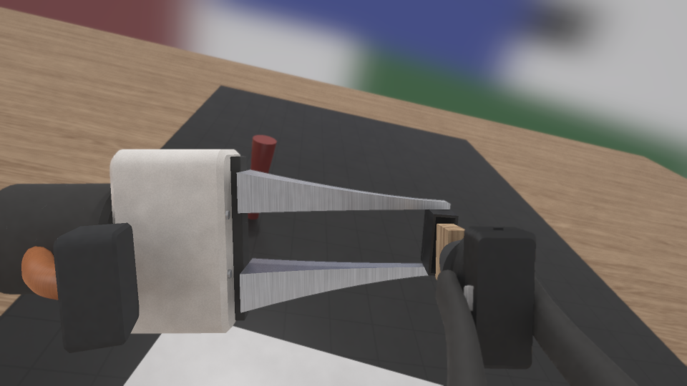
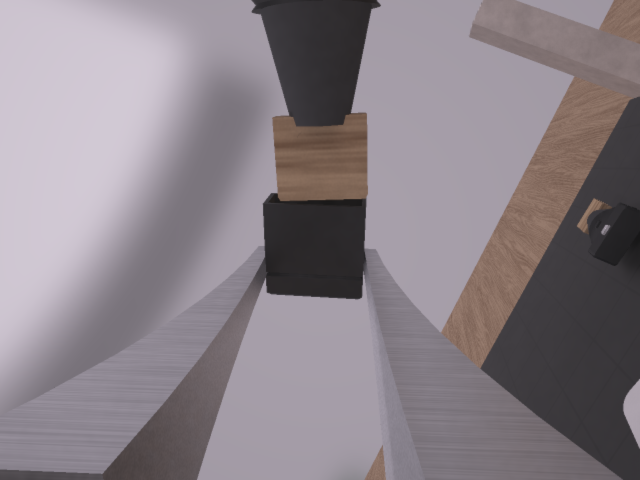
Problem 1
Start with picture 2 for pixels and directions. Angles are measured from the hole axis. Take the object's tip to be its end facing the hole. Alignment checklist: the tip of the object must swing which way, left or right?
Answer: left

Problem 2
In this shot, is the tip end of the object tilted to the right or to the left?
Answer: It's tilted to the right.

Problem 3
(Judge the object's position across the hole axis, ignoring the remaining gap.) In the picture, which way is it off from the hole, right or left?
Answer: right

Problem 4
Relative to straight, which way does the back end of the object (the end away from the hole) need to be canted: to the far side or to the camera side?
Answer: Camera side

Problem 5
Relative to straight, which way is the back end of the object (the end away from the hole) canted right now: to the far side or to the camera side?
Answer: Far side
